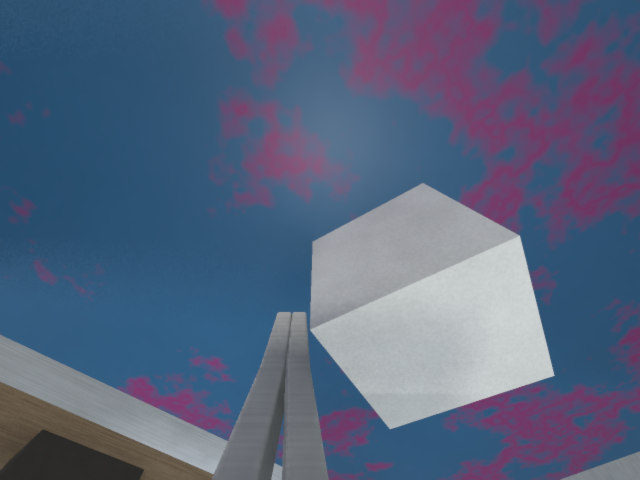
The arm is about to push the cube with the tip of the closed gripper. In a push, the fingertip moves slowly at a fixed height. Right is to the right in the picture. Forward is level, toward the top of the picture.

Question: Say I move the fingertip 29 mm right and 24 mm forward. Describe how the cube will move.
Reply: It slides, and turns clockwise by about 20° (seen from above).
